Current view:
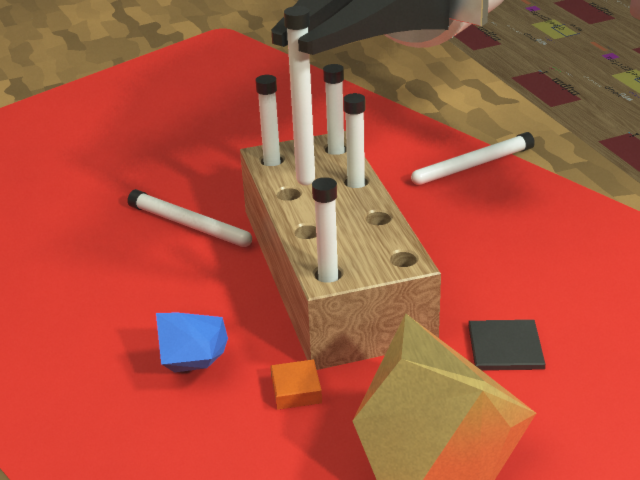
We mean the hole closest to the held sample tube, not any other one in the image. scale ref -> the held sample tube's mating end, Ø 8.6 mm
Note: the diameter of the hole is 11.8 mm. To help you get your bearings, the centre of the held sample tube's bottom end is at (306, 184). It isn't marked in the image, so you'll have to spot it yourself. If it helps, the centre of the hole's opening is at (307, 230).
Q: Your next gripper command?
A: It's lined up and straight, so guide it straight in.
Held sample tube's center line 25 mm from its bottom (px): (303, 135)
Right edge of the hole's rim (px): (319, 230)
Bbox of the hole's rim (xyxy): [294, 223, 319, 238]
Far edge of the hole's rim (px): (306, 223)
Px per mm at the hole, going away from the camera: 1.2
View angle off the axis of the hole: 56°
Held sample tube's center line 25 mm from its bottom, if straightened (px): (303, 135)
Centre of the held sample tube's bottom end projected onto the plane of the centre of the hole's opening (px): (308, 229)
